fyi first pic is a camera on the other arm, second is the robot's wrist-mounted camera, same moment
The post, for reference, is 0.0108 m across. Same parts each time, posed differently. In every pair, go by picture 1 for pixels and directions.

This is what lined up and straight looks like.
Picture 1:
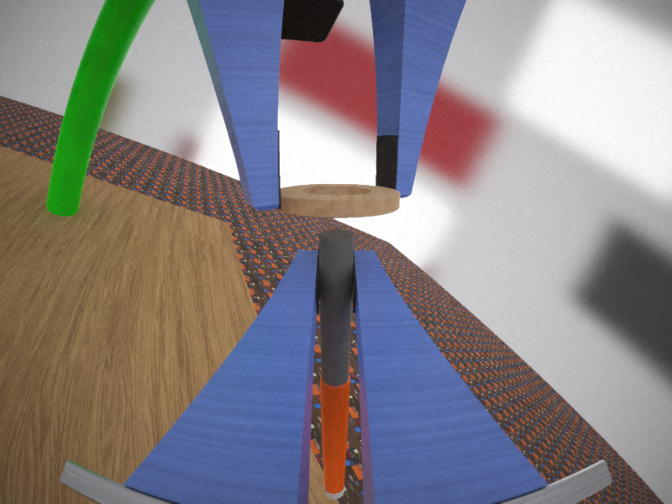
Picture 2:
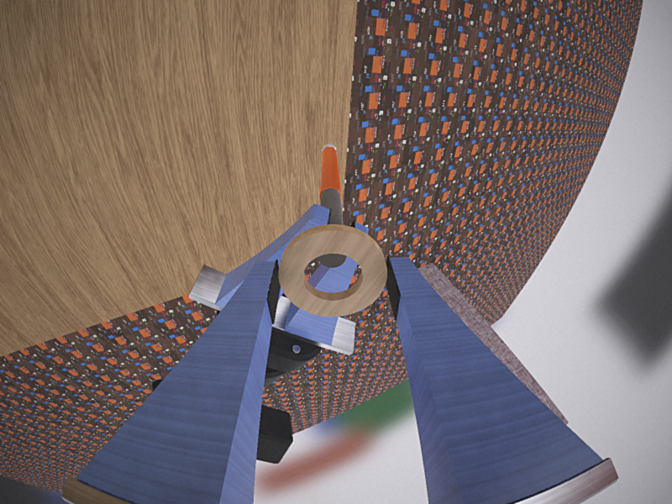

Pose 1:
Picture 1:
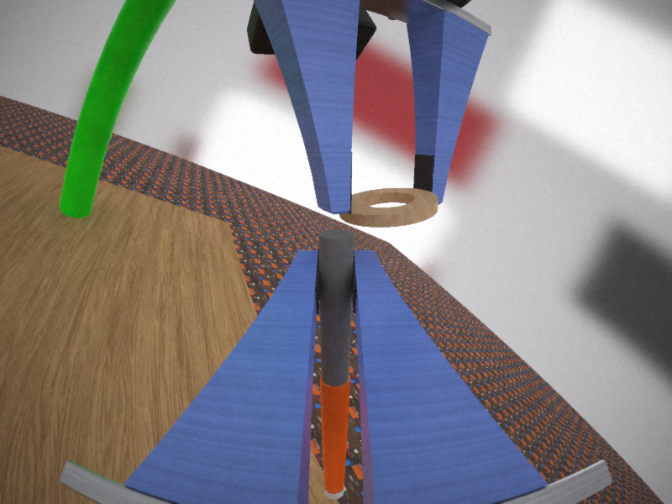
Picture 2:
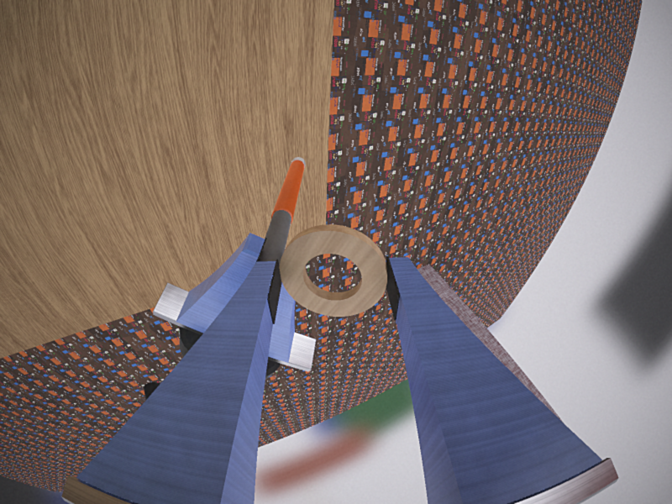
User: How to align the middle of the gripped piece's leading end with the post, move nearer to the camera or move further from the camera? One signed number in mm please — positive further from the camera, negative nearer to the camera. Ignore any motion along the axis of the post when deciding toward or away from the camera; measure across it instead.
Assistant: -23.3

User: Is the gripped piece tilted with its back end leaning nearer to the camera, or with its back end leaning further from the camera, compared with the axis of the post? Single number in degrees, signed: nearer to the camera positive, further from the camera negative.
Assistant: 6

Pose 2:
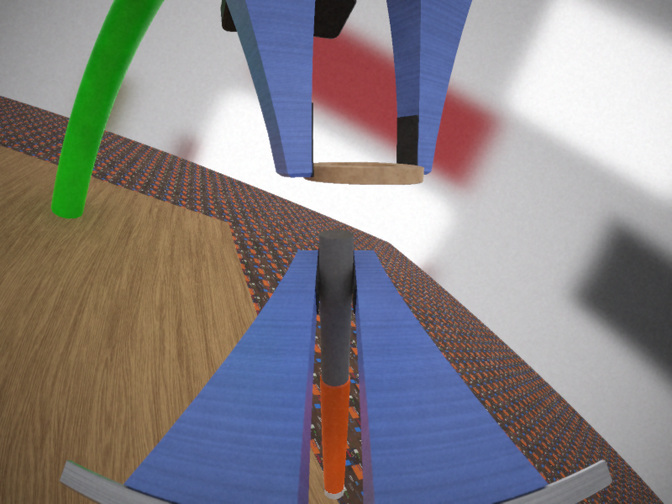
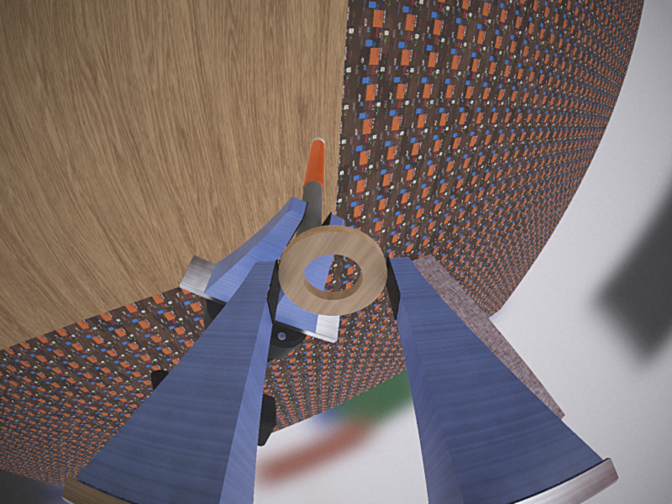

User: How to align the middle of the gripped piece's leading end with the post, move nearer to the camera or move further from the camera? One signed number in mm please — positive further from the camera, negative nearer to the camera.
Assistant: -5.7

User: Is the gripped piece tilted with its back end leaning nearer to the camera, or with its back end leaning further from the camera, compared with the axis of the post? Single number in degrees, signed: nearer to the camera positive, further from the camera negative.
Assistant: 0
